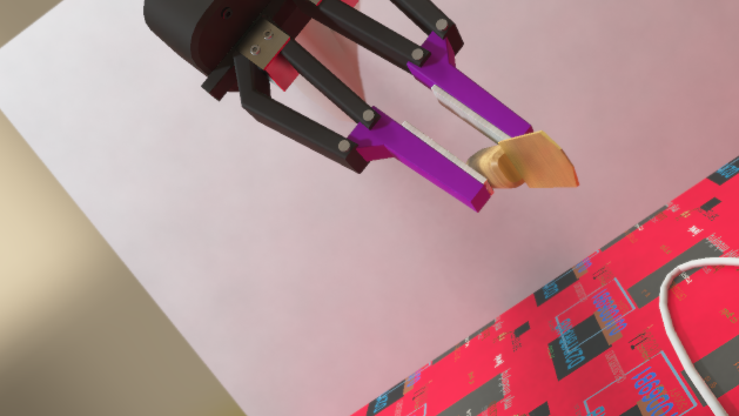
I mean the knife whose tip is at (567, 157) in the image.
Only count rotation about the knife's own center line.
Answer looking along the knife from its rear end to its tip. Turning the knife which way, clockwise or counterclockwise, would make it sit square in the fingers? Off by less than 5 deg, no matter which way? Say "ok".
Clockwise
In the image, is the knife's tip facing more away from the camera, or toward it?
Toward
